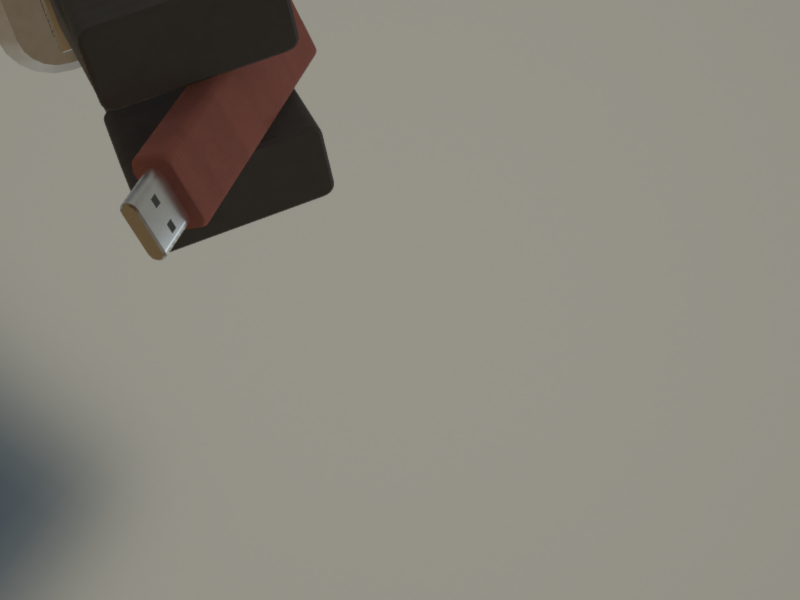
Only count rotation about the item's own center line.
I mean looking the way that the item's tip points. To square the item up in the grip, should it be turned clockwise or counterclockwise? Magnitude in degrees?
15.2° counterclockwise

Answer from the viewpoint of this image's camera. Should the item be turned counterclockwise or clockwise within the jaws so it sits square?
Clockwise

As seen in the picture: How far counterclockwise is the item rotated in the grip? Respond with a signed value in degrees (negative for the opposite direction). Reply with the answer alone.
15.2

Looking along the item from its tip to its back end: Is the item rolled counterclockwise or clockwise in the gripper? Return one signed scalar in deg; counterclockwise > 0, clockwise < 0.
15.2

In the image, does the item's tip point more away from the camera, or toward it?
Toward
